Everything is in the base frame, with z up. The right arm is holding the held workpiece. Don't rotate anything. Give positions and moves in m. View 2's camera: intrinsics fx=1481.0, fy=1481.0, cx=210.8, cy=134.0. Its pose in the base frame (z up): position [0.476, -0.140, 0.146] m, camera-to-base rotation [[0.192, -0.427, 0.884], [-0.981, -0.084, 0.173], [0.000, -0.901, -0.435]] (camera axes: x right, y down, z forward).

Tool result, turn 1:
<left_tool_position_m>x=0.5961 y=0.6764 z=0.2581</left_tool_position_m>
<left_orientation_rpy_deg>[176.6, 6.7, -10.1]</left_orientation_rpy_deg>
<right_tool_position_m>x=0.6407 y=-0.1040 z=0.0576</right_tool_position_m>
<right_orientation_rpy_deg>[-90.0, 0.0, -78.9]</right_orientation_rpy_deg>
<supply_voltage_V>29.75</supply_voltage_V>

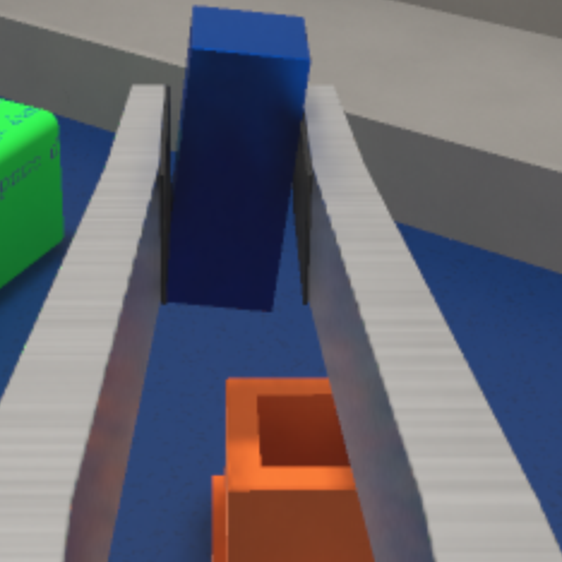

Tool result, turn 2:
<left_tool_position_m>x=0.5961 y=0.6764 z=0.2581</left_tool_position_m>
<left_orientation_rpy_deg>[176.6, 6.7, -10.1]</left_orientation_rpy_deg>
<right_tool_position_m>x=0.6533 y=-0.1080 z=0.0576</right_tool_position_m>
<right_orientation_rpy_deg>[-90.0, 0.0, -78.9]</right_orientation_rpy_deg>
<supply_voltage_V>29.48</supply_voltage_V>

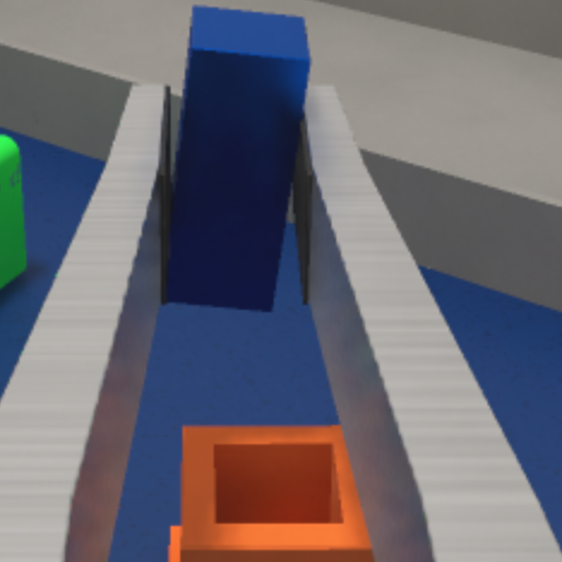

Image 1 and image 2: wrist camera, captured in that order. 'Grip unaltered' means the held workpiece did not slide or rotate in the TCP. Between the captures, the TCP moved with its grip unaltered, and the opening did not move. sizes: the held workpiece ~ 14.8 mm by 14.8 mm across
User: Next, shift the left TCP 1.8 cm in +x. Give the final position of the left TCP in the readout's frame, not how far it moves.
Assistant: x=0.6141 y=0.6764 z=0.2581

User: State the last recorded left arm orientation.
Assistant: [176.6, 6.7, -10.1]
